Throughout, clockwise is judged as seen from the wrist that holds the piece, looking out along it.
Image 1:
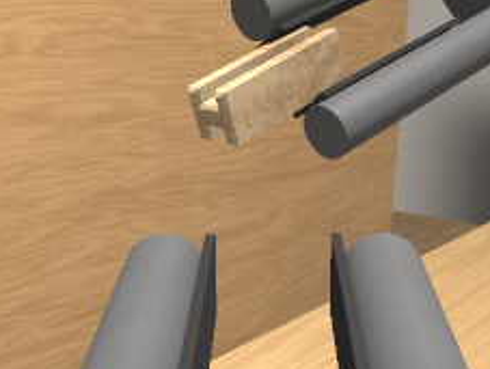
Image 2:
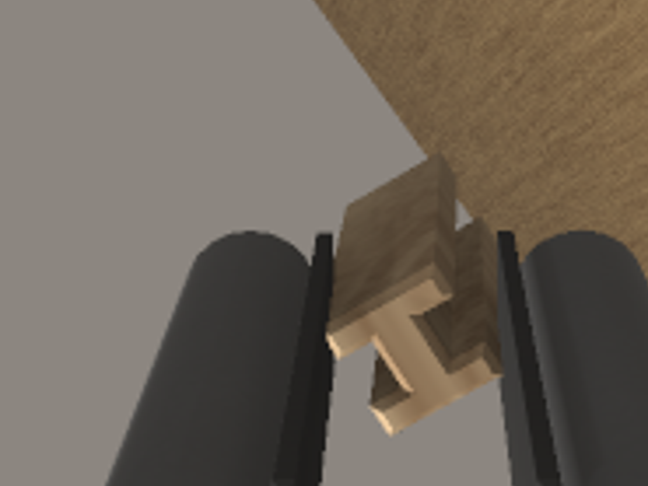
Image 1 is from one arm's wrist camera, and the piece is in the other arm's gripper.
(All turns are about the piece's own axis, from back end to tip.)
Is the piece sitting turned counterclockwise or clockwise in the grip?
counterclockwise
